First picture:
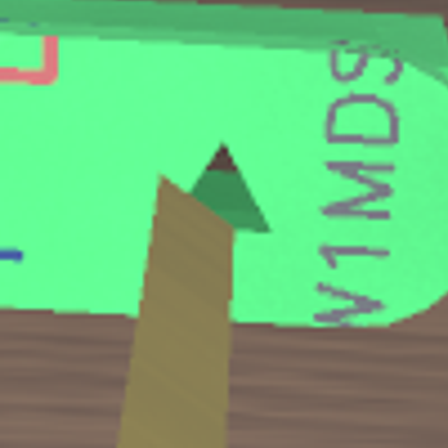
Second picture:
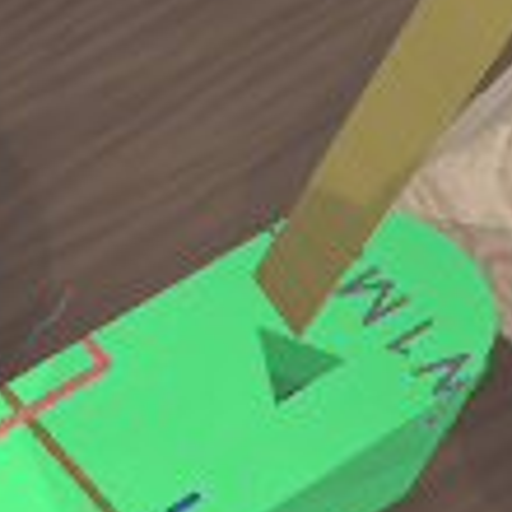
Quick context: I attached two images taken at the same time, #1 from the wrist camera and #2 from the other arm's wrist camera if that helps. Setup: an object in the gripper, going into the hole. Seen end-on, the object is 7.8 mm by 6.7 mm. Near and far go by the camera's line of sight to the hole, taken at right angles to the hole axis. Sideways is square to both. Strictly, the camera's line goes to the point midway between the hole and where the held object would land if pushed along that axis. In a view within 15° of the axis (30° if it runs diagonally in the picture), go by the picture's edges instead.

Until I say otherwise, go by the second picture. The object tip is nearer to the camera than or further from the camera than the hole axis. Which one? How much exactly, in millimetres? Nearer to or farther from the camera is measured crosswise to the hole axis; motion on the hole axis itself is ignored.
nearer, 1.7 mm
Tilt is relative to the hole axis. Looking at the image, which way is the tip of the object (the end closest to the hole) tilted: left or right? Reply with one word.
left
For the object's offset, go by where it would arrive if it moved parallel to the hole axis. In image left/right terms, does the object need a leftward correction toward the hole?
No
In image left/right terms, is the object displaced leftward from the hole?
Yes
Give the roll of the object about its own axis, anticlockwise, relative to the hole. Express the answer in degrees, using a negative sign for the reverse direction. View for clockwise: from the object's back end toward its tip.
24
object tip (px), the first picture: (180, 220)
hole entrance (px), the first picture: (220, 200)
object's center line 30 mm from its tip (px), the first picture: (161, 388)
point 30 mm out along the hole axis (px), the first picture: (194, 311)
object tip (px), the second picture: (293, 299)
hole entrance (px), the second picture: (293, 363)
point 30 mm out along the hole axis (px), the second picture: (382, 170)
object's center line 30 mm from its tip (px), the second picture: (427, 99)
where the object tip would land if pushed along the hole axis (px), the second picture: (264, 366)
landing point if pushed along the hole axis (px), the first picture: (191, 184)
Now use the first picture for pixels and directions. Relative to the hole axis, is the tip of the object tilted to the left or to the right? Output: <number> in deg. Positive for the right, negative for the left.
-4
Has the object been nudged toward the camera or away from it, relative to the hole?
Toward it
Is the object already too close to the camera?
Yes
